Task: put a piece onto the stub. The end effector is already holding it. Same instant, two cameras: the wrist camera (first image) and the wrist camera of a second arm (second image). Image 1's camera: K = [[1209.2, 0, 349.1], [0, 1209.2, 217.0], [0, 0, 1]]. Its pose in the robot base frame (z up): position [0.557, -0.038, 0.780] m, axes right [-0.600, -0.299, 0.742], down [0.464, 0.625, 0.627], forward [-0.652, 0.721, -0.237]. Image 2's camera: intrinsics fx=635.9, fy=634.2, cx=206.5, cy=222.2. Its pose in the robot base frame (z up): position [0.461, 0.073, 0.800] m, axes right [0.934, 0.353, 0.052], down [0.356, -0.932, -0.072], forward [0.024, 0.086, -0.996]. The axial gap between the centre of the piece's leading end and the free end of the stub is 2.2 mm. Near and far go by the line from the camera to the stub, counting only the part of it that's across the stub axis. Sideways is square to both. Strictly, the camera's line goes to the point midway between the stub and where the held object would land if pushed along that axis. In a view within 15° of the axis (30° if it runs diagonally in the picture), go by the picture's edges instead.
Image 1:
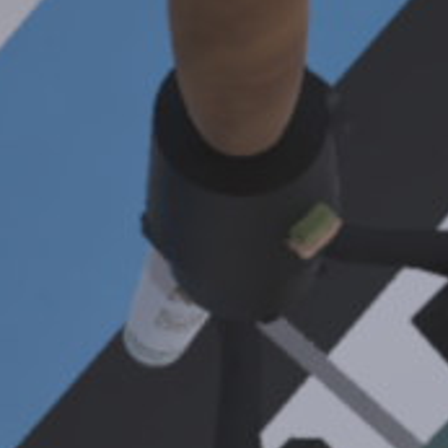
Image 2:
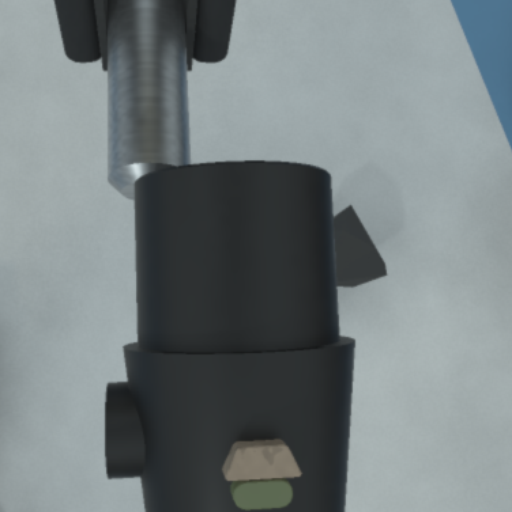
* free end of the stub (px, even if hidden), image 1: (242,163)
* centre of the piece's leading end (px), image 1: (244,248)
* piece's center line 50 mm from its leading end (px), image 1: (239,58)
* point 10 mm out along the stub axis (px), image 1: (253,141)
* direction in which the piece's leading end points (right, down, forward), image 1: [-0.07, 0.38, 0.92]
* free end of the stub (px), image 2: (150,191)
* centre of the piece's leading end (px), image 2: (231,179)
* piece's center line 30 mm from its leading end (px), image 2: (243,478)
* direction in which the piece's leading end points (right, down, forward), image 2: [-0.03, -0.99, 0.10]
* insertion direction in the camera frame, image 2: [-0.05, -0.95, 0.31]
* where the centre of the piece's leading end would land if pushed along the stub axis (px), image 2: (230,160)
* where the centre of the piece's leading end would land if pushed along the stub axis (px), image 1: (242,251)
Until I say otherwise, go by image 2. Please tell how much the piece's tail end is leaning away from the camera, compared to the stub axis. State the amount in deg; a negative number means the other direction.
12
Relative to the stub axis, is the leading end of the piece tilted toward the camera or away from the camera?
toward
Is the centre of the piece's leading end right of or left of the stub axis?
right
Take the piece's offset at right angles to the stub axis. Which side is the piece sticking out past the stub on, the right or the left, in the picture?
right
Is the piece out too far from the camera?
No
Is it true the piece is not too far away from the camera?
Yes
